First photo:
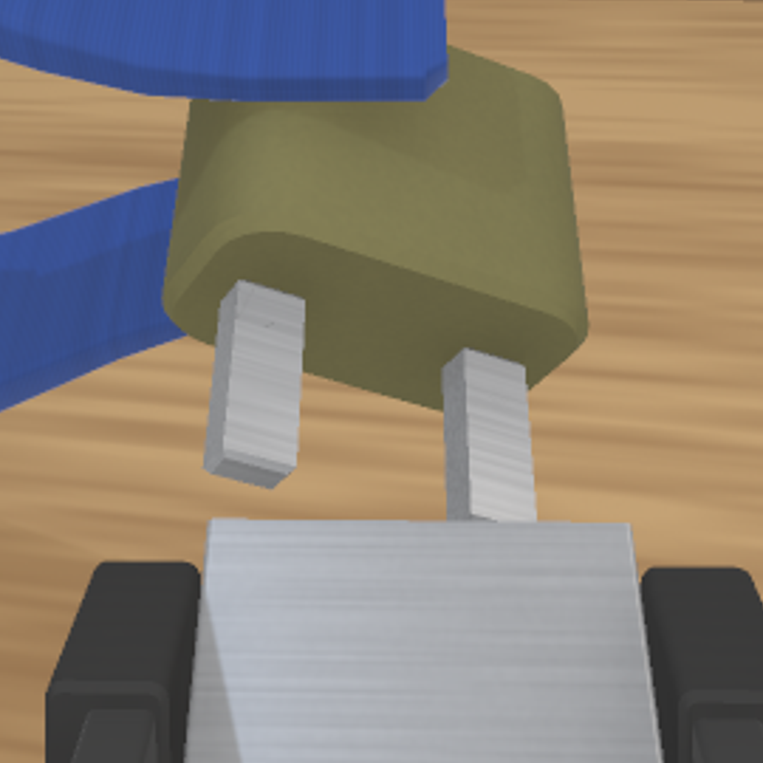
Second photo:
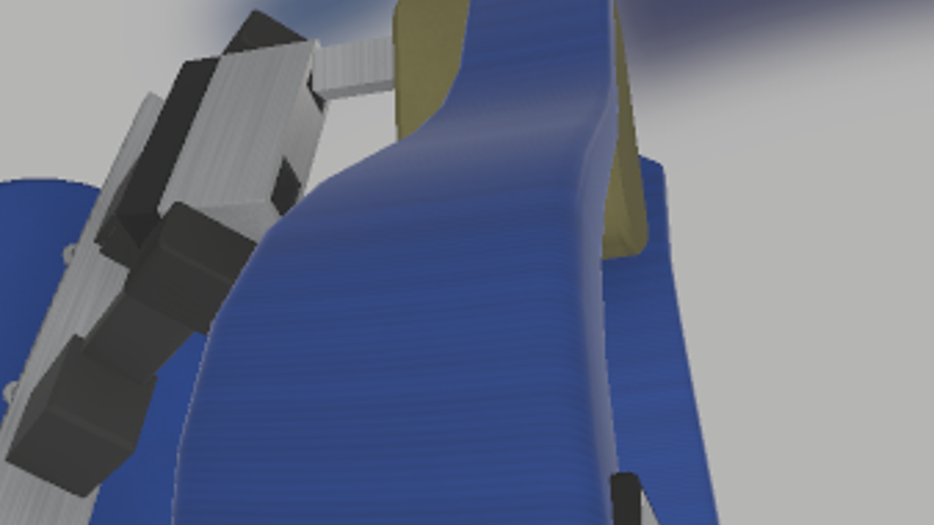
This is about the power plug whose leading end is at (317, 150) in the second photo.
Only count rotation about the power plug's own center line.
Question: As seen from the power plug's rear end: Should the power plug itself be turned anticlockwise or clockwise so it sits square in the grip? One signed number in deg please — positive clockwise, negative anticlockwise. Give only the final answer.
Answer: 29
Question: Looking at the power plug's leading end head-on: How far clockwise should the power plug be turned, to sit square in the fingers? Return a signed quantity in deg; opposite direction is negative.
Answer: -29
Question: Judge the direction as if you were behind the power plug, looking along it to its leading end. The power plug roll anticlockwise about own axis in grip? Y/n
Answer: Yes
